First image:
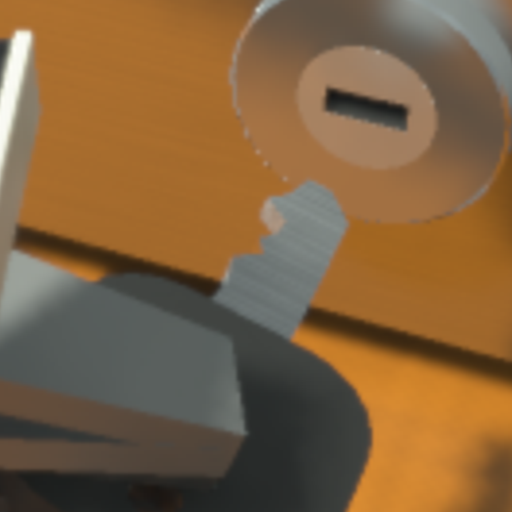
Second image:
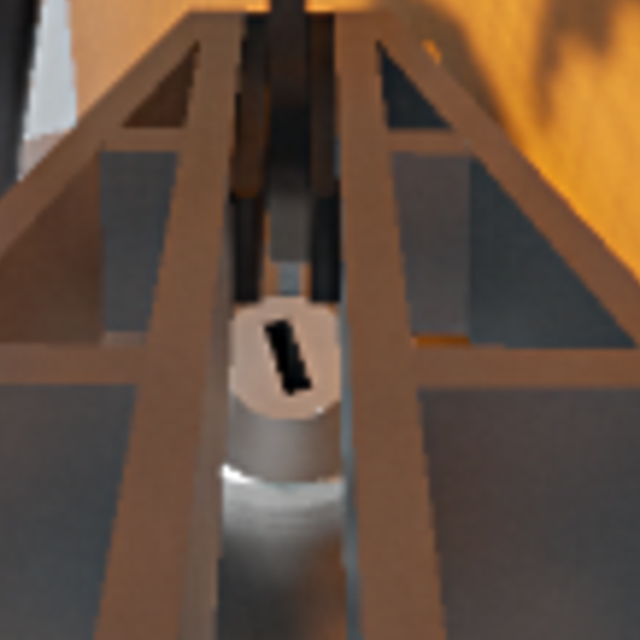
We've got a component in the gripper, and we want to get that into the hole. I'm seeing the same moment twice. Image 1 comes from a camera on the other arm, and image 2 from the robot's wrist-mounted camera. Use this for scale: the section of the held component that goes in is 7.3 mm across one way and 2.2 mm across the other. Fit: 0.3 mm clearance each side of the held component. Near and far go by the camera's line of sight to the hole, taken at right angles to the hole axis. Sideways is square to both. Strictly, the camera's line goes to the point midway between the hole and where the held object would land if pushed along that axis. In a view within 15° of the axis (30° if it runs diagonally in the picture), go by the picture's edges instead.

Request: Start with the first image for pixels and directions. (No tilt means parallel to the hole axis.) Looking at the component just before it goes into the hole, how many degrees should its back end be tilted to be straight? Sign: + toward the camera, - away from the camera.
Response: -2°
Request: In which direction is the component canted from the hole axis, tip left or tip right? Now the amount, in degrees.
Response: left, 1°
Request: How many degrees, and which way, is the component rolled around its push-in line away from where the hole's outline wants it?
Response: 18° clockwise.
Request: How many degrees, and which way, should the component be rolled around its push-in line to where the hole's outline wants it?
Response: 18° counterclockwise.
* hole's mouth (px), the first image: (366, 108)
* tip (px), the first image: (316, 194)
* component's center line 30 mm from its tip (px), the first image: (195, 420)
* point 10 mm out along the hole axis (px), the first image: (330, 170)
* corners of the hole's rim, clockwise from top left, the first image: (325, 85), (409, 106), (406, 131), (323, 111)
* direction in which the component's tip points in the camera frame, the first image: [0.36, -0.58, 0.73]
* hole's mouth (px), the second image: (287, 356)
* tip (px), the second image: (291, 286)
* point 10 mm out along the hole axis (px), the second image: (290, 305)
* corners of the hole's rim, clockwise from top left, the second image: (262, 324), (289, 317), (313, 388), (285, 396)
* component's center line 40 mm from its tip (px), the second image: (288, 20)
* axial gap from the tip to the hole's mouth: 14 mm
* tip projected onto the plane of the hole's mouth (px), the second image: (287, 356)
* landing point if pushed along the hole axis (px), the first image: (365, 108)
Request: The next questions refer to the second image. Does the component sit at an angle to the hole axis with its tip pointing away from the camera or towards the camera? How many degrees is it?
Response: towards, 1°
